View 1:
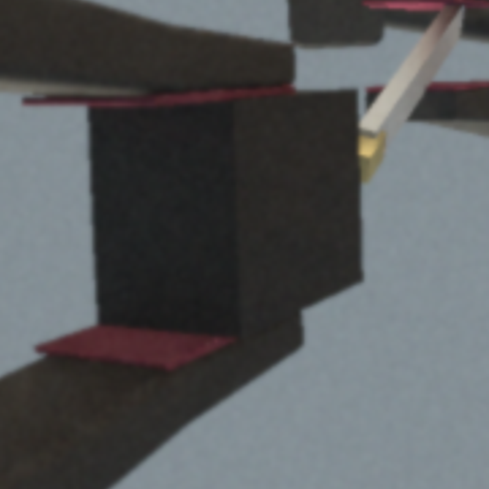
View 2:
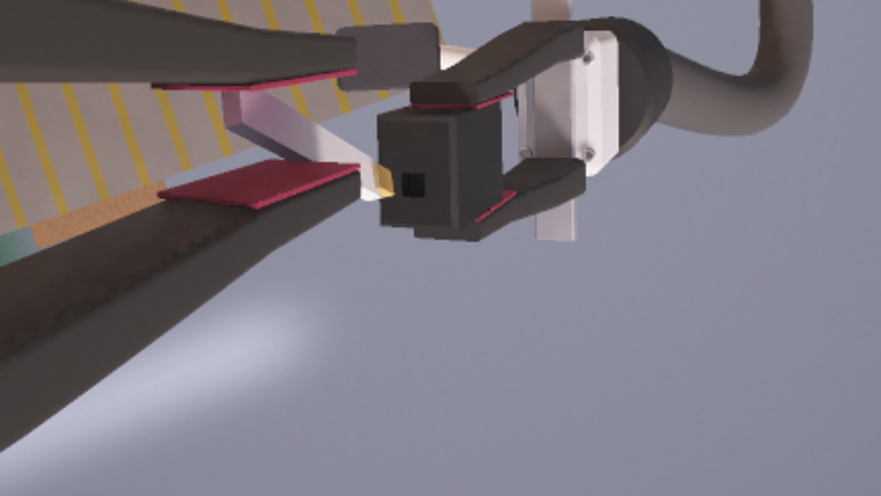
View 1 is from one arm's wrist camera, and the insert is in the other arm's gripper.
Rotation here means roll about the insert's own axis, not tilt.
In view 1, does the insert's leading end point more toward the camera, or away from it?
Toward

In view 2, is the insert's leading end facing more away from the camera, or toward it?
Away

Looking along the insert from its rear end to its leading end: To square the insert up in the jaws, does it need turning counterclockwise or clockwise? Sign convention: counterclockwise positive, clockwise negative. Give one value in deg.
-16

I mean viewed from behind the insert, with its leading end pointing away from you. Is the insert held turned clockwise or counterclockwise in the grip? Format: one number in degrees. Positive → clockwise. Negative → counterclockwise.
-16
